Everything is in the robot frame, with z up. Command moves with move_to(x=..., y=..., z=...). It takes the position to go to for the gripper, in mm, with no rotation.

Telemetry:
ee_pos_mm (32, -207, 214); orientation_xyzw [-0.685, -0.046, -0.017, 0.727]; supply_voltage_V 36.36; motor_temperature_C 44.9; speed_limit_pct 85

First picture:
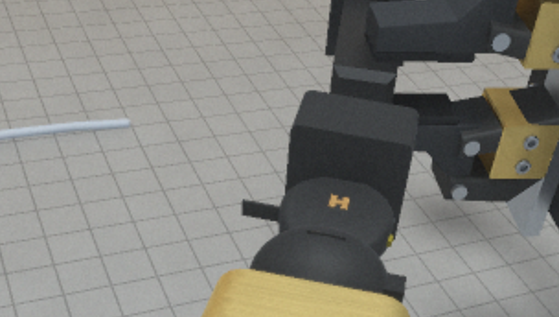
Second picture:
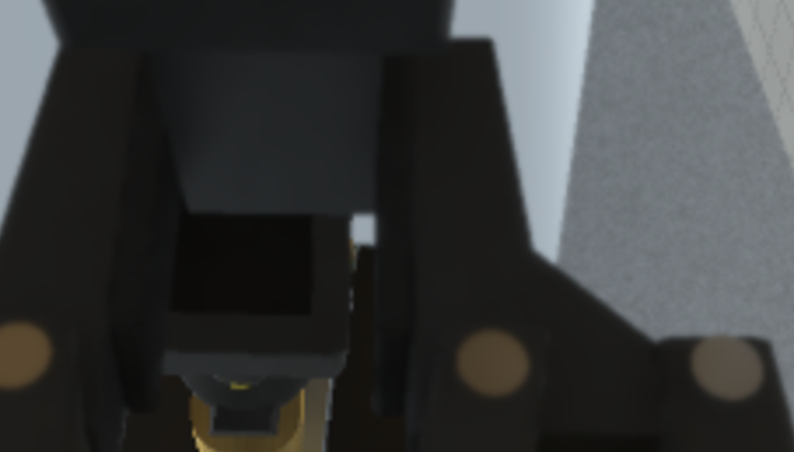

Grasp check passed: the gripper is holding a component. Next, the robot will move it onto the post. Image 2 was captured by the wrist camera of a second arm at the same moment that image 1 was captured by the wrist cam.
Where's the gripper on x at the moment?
32 mm
